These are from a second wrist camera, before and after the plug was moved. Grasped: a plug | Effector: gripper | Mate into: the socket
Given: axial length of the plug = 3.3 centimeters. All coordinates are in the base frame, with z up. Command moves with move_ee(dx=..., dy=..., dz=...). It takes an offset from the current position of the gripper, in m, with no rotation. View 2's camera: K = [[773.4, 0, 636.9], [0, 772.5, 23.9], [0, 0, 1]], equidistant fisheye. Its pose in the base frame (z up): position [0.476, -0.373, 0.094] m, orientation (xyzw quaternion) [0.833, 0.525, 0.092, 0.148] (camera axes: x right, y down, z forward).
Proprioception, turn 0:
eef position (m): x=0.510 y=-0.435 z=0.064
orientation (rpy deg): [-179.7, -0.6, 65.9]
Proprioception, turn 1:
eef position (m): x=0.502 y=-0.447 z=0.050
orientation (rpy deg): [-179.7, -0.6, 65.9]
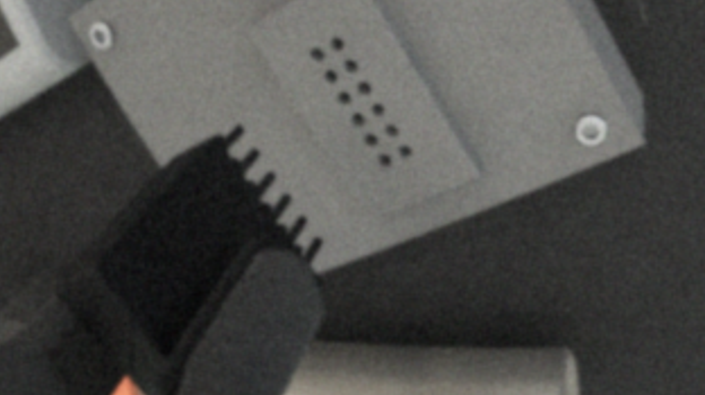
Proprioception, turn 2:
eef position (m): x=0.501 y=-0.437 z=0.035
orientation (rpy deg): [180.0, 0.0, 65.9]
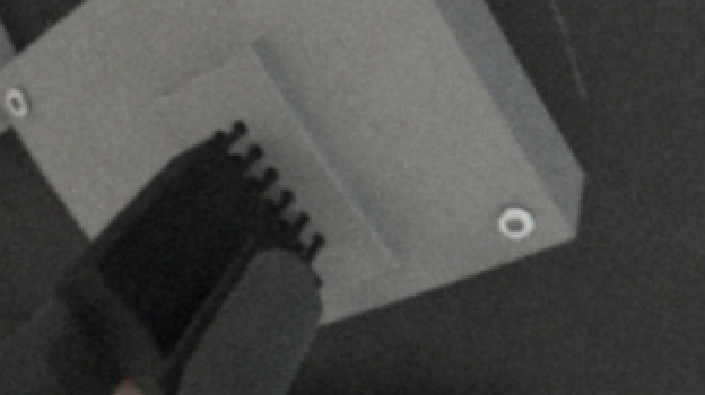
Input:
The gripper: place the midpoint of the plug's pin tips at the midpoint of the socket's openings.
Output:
move_ee(dx=0.000, dy=0.000, dz=0.000)
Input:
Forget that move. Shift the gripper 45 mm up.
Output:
move_ee(dx=0.000, dy=0.000, dz=0.045)
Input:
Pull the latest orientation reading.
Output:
[180.0, 0.0, 65.9]
